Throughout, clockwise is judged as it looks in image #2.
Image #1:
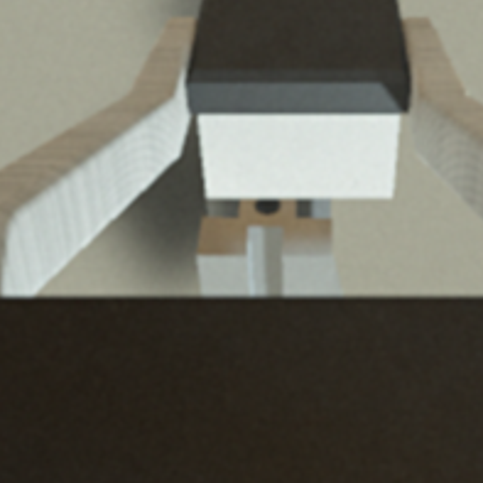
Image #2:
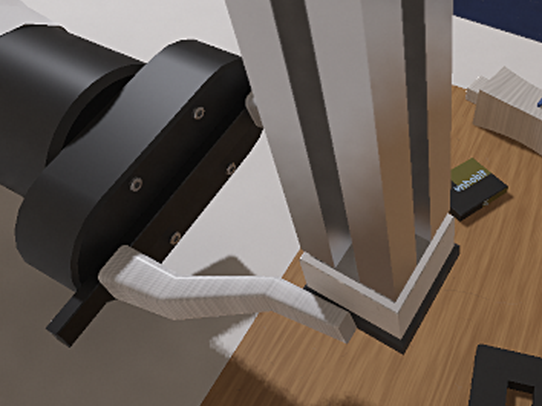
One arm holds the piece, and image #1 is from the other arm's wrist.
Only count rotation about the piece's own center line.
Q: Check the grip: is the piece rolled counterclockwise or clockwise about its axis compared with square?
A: Clockwise
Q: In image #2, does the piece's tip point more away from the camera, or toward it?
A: Away
